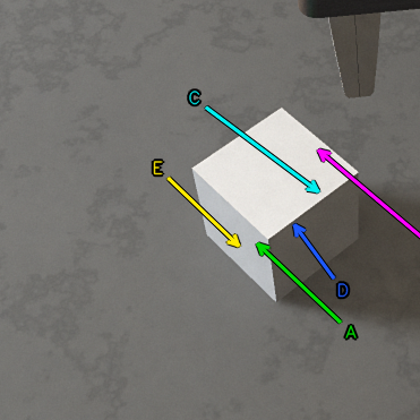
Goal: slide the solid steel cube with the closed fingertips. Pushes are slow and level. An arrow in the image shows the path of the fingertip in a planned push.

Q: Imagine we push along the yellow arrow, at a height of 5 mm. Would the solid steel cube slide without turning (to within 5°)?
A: No
